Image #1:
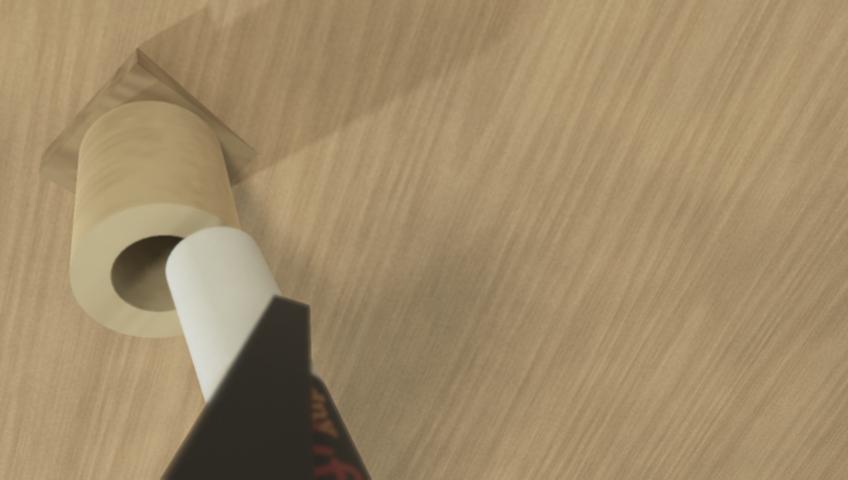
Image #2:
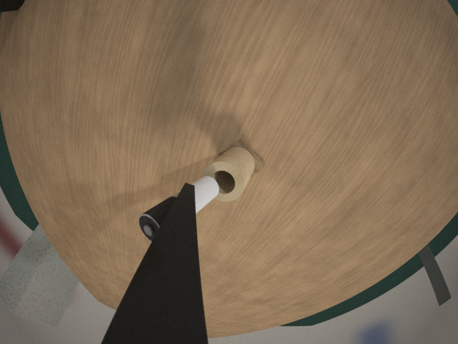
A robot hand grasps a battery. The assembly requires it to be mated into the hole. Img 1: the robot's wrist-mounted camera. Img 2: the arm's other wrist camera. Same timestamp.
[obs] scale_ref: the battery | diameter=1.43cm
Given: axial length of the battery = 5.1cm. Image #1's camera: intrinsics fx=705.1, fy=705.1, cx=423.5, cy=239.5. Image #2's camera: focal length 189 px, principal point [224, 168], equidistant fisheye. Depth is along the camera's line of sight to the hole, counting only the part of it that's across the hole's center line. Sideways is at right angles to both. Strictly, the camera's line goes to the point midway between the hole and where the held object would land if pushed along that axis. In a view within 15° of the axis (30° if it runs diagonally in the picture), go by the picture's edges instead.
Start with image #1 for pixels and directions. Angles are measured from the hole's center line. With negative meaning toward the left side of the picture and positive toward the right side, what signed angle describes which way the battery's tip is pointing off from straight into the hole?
-7°
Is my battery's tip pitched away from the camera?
No.
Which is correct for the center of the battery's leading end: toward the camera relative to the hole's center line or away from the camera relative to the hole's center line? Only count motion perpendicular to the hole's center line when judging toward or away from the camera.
toward
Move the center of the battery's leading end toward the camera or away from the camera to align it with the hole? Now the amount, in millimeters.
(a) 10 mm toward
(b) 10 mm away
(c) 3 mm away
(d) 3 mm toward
c
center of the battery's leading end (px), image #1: [213, 263]
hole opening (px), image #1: [163, 274]
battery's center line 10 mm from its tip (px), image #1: [230, 304]
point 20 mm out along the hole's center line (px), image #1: [170, 363]
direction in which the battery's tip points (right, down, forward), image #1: [-0.44, -0.57, 0.69]
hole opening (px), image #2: [222, 182]
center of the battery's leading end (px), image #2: [208, 187]
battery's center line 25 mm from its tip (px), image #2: [184, 204]
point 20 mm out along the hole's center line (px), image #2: [210, 197]
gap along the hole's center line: 3 mm
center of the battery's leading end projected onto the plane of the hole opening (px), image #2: [210, 184]
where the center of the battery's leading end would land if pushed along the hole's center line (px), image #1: [211, 251]
